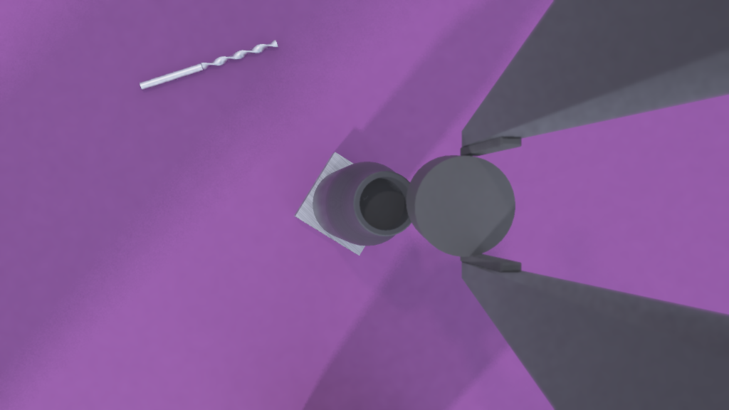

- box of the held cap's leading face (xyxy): [406, 155, 495, 245]
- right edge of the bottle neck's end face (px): (417, 203)
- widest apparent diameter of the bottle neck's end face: 65 px
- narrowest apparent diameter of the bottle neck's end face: 64 px
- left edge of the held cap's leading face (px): (406, 200)
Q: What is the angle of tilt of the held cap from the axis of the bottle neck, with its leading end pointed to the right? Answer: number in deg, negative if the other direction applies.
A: 6
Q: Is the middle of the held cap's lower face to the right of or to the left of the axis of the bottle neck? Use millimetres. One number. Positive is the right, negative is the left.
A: 16
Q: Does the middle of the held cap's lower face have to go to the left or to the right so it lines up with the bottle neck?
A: left
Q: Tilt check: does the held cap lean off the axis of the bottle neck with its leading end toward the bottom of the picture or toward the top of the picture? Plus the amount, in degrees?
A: up, 5 degrees
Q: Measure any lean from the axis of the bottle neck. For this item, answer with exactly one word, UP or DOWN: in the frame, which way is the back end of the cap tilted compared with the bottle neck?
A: DOWN
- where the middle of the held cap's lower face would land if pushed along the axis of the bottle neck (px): (446, 200)
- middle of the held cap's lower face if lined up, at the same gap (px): (389, 203)
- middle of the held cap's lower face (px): (451, 200)
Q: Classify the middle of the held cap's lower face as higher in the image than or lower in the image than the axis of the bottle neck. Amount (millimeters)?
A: higher, 1 mm
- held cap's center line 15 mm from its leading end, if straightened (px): (469, 200)
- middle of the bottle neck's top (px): (386, 203)
